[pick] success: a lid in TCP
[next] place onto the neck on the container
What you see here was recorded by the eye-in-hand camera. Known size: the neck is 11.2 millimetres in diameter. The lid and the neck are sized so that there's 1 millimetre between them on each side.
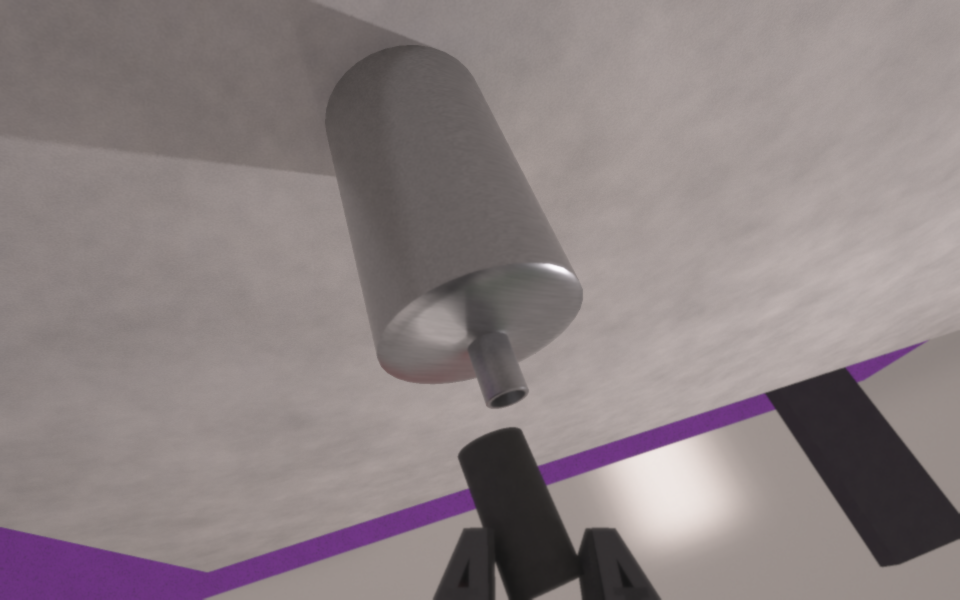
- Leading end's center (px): (489,443)
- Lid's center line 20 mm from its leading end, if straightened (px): (519,533)
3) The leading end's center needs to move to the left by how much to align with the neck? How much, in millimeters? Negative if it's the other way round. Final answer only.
-7.5
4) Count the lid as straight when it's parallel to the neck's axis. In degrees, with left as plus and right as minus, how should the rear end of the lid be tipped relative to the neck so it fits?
+4°
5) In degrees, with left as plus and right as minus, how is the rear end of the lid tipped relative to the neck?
-4°
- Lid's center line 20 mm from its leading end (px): (525,531)
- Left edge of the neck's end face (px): (486,406)
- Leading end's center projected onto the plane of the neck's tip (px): (477,406)
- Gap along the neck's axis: 9.3 mm
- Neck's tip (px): (508,398)
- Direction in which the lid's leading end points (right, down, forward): [-0.36, -0.77, 0.52]
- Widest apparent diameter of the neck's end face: 45 px
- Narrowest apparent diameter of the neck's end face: 15 px
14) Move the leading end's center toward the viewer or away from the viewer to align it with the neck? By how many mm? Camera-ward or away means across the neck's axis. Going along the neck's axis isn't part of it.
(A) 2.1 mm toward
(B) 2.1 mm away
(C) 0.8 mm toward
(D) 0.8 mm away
B
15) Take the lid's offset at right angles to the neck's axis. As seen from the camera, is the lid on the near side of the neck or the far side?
near
